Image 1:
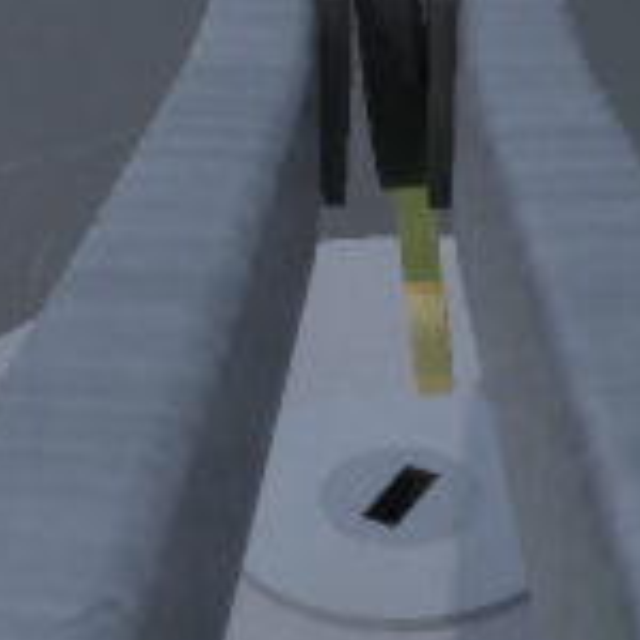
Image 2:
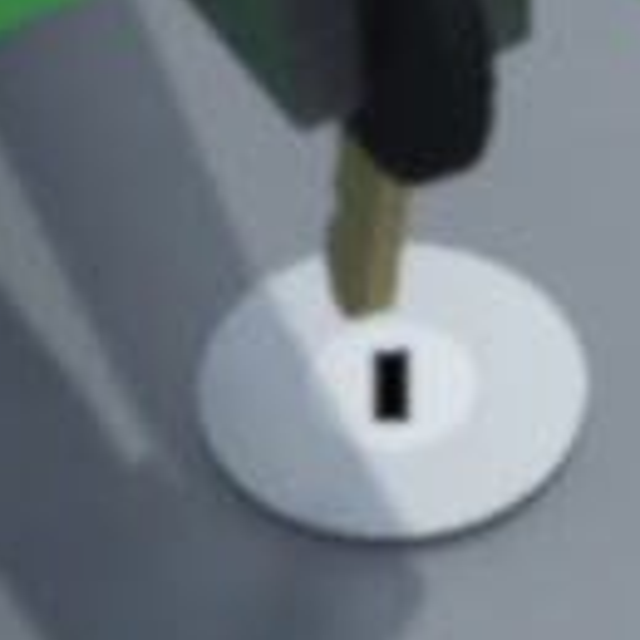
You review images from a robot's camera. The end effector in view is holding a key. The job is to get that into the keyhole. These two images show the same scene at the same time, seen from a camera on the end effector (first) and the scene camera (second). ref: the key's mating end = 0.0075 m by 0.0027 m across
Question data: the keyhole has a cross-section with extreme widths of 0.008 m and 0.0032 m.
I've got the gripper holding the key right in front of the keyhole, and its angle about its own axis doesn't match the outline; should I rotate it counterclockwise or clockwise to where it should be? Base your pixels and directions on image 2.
Rotate it 28° clockwise.

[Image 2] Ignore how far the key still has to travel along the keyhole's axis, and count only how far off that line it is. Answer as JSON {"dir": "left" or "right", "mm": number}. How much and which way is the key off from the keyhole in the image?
{"dir": "left", "mm": 3}

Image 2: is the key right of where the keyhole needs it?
no

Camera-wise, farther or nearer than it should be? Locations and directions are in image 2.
Nearer

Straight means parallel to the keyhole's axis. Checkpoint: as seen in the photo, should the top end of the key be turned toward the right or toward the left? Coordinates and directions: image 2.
left

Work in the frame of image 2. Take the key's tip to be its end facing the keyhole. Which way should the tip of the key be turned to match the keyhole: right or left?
Right
